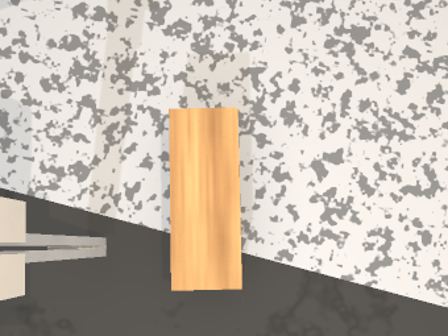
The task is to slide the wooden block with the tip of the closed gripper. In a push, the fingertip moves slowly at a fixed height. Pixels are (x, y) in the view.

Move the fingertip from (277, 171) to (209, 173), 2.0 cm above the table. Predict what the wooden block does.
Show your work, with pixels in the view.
In the view, it goes mostly left.
The center of mass is at (207, 201).
The push's line passes above the center of mass.
Pushing left, above the center of mass, turns it counterclockwise.
Answer: It slides, and turns counterclockwise by about 20° (seen from above).
